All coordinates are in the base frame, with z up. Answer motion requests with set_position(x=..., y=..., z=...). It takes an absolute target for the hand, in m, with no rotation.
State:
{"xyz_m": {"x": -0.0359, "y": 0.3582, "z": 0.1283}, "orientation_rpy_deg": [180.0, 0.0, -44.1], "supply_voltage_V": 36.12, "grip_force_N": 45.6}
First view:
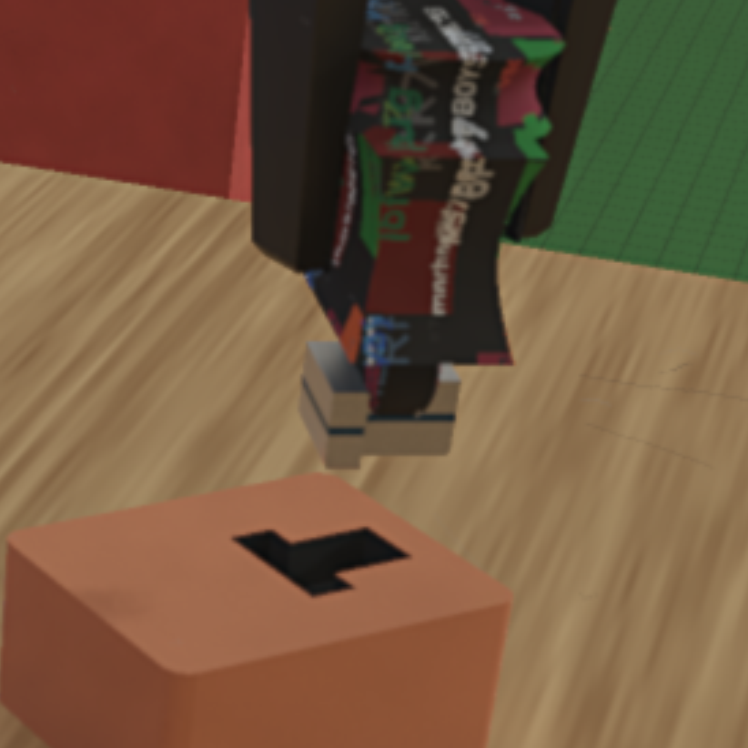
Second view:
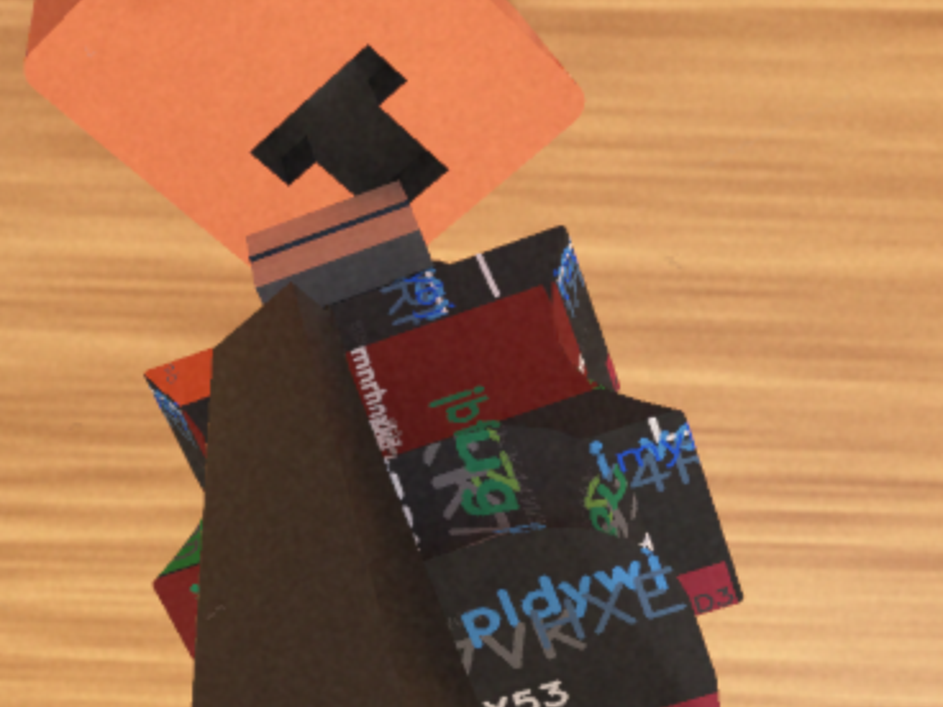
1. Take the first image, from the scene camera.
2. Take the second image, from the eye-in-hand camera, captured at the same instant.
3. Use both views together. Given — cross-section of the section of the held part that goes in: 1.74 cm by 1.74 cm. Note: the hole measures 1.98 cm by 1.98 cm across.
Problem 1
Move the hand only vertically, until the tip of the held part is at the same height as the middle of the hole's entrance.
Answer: set_position(x=-0.0359, y=0.3582, z=0.1095)
